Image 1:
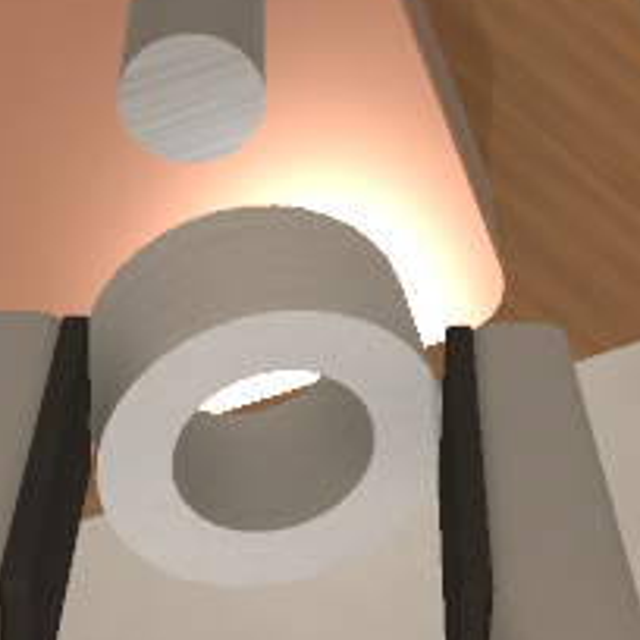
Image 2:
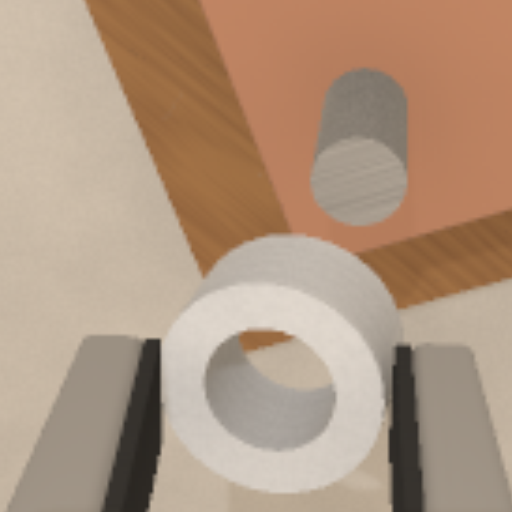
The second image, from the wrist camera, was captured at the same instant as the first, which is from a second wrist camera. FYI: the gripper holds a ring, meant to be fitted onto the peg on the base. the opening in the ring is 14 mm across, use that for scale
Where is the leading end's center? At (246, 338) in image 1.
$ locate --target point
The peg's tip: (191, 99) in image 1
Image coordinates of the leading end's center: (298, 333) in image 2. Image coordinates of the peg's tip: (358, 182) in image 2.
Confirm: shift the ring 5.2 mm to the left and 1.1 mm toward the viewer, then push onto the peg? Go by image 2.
No. That move goes the wrong way. Swing the ring's rear end 9° to the right and 3° away from the viewer, pivoting on its leading end. Move the ring 5.2 mm to the right and 1.1 mm toward the viewer. Then guide it straight on.
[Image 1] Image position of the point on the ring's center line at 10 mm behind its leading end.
(268, 429)
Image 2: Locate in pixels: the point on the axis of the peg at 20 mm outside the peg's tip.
(352, 253)
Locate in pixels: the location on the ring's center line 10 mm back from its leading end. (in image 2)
(275, 378)
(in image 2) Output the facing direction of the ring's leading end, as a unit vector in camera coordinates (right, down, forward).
[0.17, -0.29, 0.94]
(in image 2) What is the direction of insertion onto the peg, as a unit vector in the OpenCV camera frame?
[0.02, -0.36, 0.93]
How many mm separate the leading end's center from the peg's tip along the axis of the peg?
37.6 mm
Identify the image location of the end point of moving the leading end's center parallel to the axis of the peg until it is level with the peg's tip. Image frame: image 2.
(320, 184)
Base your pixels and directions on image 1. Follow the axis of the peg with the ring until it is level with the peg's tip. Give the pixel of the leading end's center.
(249, 93)
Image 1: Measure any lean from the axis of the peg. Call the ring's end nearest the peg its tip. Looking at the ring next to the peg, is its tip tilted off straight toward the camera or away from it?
Its tip is tilted off toward the camera.
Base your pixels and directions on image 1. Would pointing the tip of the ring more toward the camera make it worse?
Yes
